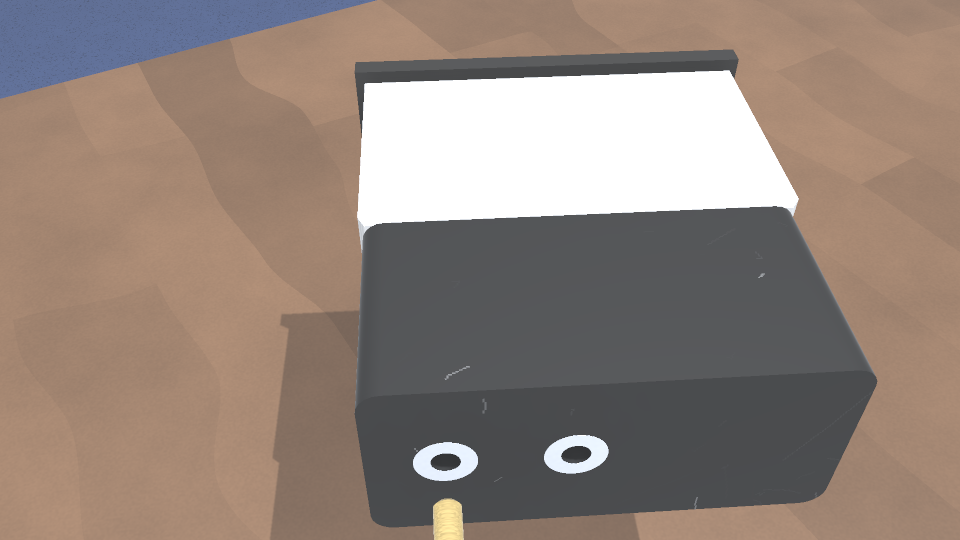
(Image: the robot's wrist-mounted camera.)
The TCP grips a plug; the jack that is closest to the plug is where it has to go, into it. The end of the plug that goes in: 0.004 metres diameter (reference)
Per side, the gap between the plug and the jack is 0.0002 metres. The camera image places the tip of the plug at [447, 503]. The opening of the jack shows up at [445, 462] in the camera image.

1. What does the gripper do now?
It's lined up and straight, so slide it straight in.

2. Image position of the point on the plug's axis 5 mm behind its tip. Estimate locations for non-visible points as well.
[448, 536]

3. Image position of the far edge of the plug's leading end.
[447, 509]

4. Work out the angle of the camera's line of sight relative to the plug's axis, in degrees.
58°

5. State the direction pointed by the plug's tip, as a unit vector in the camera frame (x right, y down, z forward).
[-0.07, -0.68, 0.73]

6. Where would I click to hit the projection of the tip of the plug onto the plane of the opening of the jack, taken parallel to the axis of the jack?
[445, 462]

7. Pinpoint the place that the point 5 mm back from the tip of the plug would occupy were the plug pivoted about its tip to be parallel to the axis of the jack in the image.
[448, 536]
